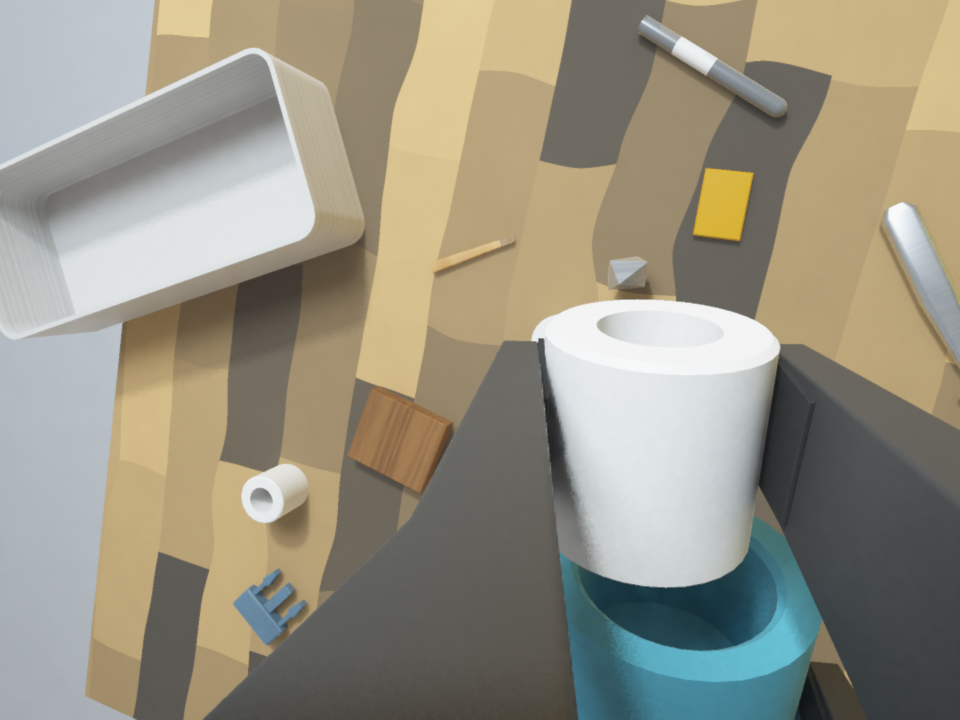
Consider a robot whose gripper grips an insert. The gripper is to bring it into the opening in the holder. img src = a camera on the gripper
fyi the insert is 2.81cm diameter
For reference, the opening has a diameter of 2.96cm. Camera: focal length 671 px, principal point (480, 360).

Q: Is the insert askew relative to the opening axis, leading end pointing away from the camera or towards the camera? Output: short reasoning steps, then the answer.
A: If it were straight, the insert would be seen about 52° from end-on
It's seen about 57° from end-on
Its tail end leans 57 - 52 = 5° away from the camera, so its leading end points towards the camera
So: Towards
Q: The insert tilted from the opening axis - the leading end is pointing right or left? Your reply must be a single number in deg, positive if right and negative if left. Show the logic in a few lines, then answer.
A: Leading end at (641, 520)
20 mm back along its center line: (653, 386)
If it were straight, that would be at (656, 392)
The difference has a component of 4.1 px left
At about 8.12 px/mm, that's 4.1 / 8.12 = 0.5 mm
Its tail end leans asin(0.5 / 20) = 1° that way, so its leading end points right
So: +1
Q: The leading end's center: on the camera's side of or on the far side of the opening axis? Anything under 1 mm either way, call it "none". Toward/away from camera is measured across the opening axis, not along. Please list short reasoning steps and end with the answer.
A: Leading end at (641, 520), opening at (675, 566)
Gap along the axis ≈ 12.8 mm
Pushed straight in, it lands at (633, 590)
Its miss has a component of 32.0 px towards the camera
Scale that way ≈ 4.61 px/mm
Offset = 32.0 / 4.61 = 6.9 mm
So: Camera's side
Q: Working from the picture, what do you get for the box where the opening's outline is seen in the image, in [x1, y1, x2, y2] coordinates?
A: [578, 506, 778, 644]
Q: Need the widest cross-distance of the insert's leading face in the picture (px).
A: 210 px
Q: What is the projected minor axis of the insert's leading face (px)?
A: 113 px
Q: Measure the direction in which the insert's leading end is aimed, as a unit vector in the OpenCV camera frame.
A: [0.01, 0.94, 0.34]
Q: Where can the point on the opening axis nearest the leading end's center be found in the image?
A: (685, 498)
